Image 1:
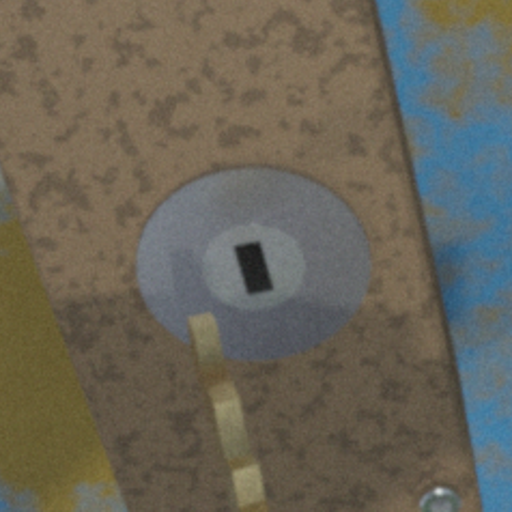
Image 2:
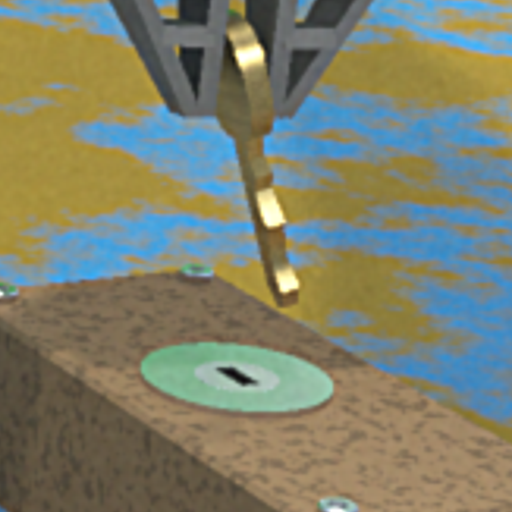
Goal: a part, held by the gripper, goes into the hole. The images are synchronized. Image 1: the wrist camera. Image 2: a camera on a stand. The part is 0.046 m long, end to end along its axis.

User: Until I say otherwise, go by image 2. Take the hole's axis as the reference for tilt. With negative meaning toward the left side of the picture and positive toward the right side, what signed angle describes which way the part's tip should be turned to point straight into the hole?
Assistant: -20°
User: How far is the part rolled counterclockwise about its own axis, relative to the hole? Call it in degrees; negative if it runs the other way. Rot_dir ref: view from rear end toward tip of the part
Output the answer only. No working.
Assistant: -13
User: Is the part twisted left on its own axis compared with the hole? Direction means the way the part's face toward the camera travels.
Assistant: yes
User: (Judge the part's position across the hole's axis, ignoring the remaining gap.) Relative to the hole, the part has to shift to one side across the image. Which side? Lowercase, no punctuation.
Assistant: left
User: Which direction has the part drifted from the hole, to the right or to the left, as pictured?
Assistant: It has drifted to the right.
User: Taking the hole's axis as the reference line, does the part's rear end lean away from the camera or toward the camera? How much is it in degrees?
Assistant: away, 2°
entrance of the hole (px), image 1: (253, 268)
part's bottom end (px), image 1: (198, 321)
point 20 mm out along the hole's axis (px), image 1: (247, 388)
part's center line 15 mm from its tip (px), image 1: (230, 435)
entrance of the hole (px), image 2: (237, 376)
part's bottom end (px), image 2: (288, 305)
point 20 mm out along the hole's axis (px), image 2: (251, 251)
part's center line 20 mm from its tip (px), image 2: (258, 179)
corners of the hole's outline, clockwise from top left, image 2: (213, 368), (232, 366), (260, 384), (241, 386)
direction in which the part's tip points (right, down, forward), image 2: [0.22, 0.97, 0.10]
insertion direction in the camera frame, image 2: [-0.11, 0.98, 0.16]
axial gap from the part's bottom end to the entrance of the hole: 12.2 mm
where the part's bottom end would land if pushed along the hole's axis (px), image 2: (278, 381)
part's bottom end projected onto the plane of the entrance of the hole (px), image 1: (206, 252)
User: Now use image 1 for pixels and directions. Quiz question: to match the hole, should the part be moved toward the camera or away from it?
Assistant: Away from it
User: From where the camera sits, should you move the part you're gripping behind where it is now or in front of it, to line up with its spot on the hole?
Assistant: Behind
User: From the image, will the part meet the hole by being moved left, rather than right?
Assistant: No
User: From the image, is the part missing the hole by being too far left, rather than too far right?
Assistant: Yes
